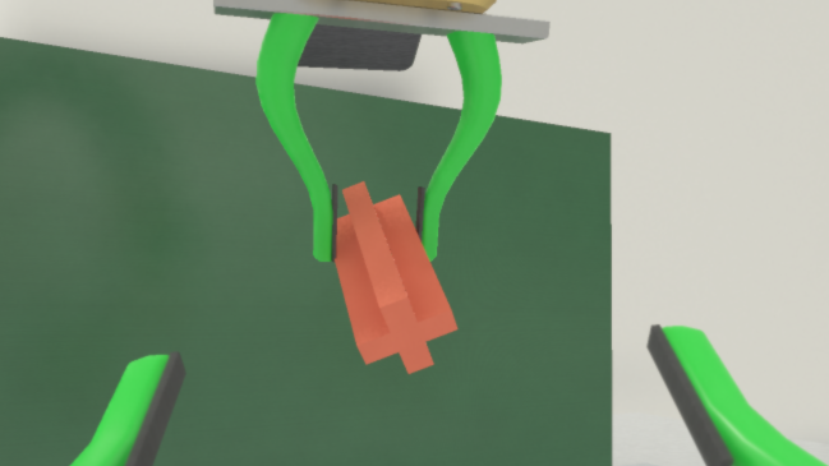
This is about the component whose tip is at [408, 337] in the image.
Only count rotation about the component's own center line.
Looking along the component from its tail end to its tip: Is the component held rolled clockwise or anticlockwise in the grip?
Clockwise

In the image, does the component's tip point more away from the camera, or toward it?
Toward

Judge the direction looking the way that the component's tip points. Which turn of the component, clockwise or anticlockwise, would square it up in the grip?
Anticlockwise
